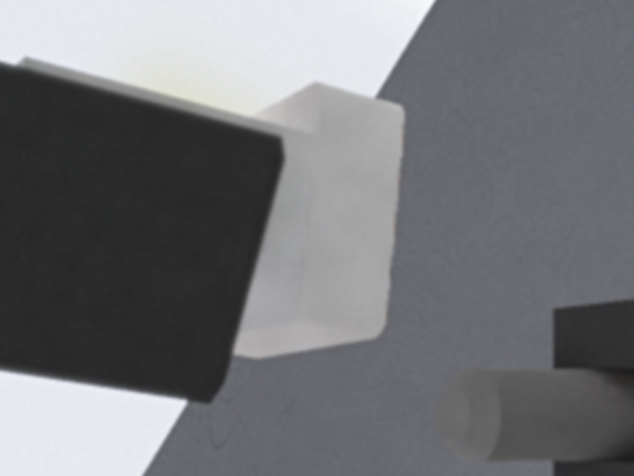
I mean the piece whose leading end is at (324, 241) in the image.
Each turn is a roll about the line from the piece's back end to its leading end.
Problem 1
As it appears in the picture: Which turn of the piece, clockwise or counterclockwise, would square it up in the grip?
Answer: clockwise

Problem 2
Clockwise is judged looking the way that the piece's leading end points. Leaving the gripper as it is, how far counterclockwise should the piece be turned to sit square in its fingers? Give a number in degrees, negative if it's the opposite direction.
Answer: -21
